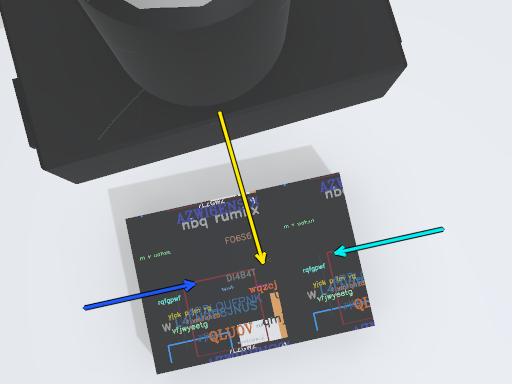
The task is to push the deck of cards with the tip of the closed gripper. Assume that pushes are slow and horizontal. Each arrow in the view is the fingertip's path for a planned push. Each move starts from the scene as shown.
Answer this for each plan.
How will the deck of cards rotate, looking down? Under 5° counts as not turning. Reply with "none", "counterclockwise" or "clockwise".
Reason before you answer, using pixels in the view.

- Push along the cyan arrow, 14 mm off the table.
Center of mass: [249, 271]
Path: [442, 229] to [336, 252]
The line of the push goes through the center of mass.
That leaves almost no lever to turn it.
Answer: none

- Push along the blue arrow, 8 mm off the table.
Center of mass: [249, 271]
Path: [85, 307] to [193, 283]
The line of the push goes through the center of mass.
That leaves almost no lever to turn it.
Answer: none
